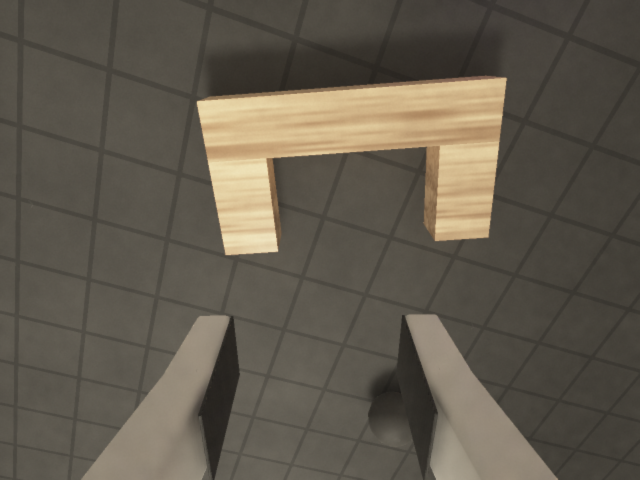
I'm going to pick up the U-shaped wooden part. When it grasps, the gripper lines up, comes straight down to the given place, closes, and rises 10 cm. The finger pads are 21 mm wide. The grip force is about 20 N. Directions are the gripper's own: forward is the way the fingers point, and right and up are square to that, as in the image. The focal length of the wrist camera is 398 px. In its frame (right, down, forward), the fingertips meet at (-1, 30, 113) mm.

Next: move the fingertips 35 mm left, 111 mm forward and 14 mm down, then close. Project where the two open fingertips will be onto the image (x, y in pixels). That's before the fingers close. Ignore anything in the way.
(212, 233) and (296, 233)

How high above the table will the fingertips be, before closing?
7 mm

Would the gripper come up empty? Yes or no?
No

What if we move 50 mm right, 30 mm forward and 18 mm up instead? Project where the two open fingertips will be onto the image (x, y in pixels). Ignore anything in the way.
(397, 243) and (533, 242)

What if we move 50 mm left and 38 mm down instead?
(90, 441) and (233, 440)

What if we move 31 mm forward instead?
(252, 289) and (382, 288)

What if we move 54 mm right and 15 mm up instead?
(433, 299) and (603, 298)

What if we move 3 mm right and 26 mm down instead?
(254, 413) and (401, 412)

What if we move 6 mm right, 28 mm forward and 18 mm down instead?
(270, 335) and (395, 334)

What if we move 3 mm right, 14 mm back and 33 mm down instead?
(249, 470) and (409, 468)
